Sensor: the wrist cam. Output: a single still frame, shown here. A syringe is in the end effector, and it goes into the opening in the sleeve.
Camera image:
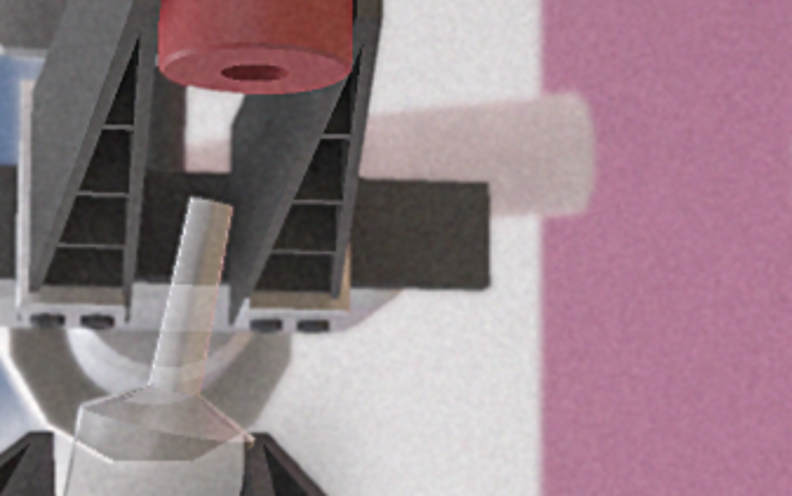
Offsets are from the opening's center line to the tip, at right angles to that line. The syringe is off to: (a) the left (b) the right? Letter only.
a
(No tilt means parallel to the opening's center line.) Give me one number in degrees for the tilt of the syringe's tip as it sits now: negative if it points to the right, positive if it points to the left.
-11.1°
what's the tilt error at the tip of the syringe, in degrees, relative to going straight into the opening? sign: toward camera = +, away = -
+3.3°
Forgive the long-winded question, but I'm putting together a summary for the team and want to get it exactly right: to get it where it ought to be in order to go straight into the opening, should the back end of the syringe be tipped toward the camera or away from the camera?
Toward
